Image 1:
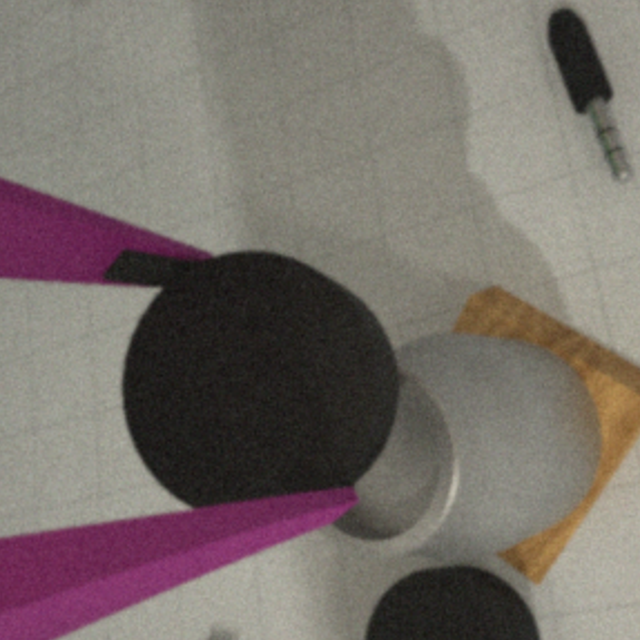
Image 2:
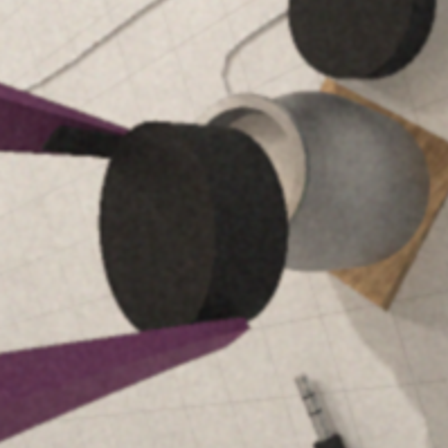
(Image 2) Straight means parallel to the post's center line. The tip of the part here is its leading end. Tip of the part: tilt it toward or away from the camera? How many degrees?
Away, 18°
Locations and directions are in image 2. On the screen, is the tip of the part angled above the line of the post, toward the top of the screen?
Yes
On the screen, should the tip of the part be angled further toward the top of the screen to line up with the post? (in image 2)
No
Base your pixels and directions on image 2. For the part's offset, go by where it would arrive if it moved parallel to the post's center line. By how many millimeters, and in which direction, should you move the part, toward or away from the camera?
10 mm away from the camera
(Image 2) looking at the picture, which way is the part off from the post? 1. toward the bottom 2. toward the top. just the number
1
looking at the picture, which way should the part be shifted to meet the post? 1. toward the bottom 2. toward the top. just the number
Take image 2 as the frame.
2
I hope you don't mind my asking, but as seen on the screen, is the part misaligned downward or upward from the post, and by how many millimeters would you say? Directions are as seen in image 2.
Downward, 15 mm
